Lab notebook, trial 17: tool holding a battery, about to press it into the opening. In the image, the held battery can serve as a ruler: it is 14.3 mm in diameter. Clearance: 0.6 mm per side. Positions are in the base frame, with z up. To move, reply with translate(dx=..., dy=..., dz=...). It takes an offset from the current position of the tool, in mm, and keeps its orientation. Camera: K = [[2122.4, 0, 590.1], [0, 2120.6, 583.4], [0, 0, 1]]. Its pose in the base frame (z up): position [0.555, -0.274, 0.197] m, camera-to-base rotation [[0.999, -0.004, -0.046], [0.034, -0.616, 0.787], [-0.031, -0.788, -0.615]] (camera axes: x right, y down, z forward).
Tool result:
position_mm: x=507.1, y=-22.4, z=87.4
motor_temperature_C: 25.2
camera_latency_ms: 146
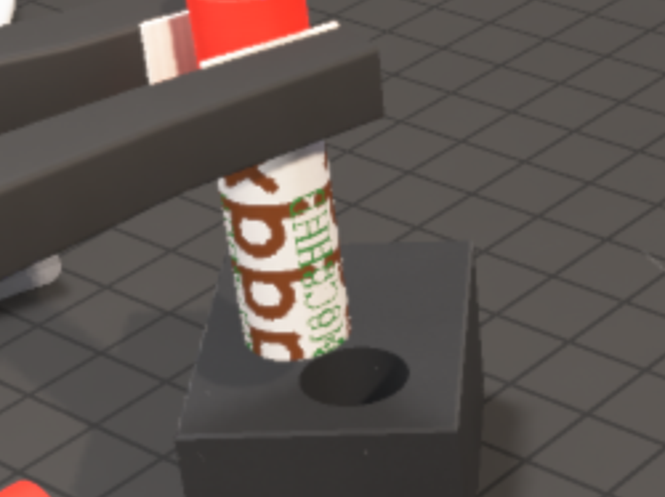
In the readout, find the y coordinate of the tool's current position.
-22.4

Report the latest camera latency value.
146 ms
